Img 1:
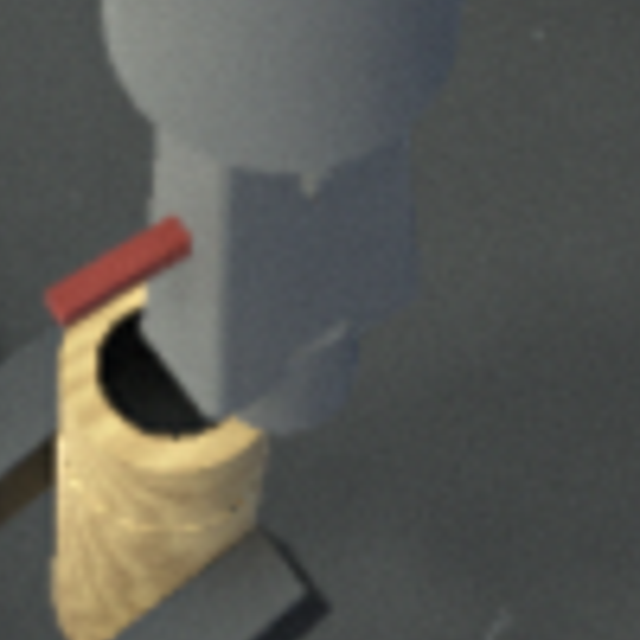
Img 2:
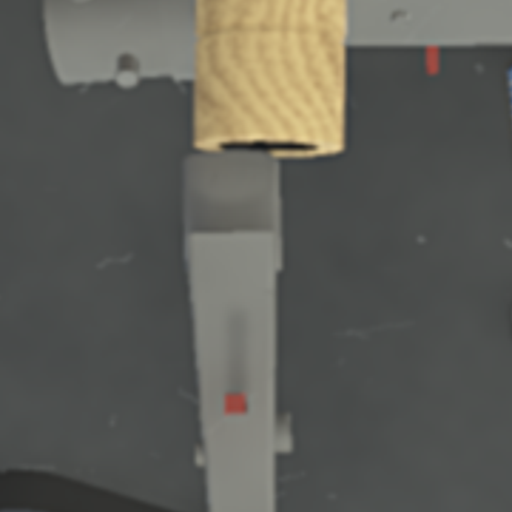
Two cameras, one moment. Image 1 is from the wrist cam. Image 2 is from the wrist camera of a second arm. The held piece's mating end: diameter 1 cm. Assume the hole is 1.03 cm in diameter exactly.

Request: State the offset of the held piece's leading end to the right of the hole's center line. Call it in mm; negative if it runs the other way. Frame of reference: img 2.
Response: -3.9
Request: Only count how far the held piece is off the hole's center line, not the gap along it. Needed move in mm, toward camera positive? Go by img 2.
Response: 6.1 mm
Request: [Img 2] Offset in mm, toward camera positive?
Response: -6.1 mm
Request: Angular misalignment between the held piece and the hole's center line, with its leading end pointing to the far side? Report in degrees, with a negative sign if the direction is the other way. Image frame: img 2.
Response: 4
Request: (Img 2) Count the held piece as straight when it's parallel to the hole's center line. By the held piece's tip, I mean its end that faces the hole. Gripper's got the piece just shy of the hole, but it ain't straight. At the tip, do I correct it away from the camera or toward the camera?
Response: Toward
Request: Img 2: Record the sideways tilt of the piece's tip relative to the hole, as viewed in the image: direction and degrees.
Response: Left, 3°
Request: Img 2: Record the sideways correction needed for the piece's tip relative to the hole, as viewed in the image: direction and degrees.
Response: Right, 3°
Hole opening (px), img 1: [171, 369]
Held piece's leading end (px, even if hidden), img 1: [281, 368]
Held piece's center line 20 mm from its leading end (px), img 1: [282, 219]
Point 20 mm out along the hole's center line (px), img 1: [187, 222]
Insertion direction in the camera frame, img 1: [-0.11, 0.27, 0.96]
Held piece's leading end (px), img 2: [229, 158]
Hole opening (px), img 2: [268, 146]
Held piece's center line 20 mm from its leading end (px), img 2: [237, 350]
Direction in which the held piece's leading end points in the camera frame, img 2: [-0.04, -1.00, -0.04]
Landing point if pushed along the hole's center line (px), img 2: [229, 152]
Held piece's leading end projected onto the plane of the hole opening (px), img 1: [280, 371]
